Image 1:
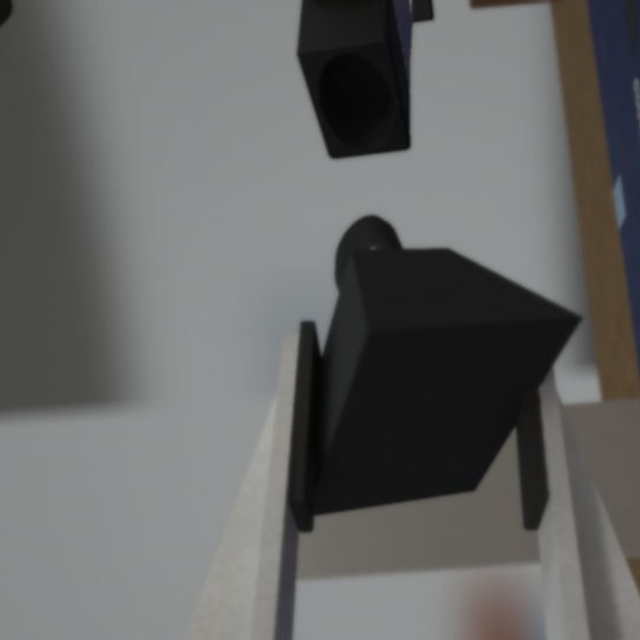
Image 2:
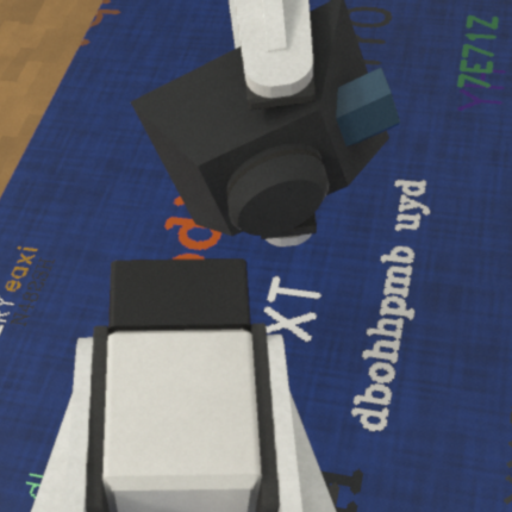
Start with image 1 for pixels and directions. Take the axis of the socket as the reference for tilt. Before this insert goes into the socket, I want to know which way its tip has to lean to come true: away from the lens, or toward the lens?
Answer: Toward the lens

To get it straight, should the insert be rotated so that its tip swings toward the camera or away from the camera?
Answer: Toward the camera

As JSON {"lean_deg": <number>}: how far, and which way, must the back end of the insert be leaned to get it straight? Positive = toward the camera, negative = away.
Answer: {"lean_deg": -4}

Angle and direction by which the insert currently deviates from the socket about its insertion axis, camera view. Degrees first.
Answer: 25° clockwise

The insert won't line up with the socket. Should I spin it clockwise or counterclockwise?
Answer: Spin it 25° counterclockwise.

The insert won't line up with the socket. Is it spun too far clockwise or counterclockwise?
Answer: It's spun 25° too far clockwise.

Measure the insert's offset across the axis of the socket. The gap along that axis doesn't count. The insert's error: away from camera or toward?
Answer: Away from the camera.

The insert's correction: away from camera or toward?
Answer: Toward the camera.

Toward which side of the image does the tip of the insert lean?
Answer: Left

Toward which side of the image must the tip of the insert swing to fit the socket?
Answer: Right

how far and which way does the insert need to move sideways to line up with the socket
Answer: 1 mm left

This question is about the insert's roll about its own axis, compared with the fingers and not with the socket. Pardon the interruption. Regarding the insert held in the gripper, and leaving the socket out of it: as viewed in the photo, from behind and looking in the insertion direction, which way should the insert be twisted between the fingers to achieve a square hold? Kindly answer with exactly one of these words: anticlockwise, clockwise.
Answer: anticlockwise
